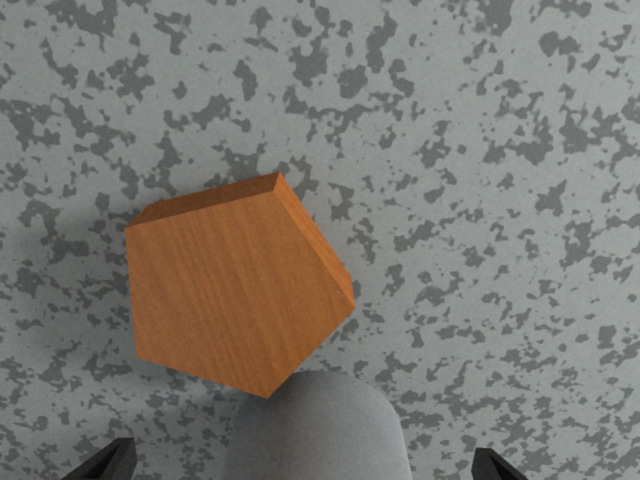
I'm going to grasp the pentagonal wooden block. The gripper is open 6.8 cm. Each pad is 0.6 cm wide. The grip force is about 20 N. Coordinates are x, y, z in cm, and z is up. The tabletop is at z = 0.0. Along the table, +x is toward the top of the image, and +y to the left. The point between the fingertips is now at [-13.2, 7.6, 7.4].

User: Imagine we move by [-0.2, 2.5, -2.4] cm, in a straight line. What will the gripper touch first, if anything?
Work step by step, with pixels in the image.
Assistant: Path of the gripper's tip: [305, 454] to [209, 384]
Height above the table: 7.4 cm to 5.0 cm
Nothing is in the way.
Answer: Nothing

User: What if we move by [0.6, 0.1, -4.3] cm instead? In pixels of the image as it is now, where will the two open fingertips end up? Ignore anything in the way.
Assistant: [182, 311] and [426, 319]
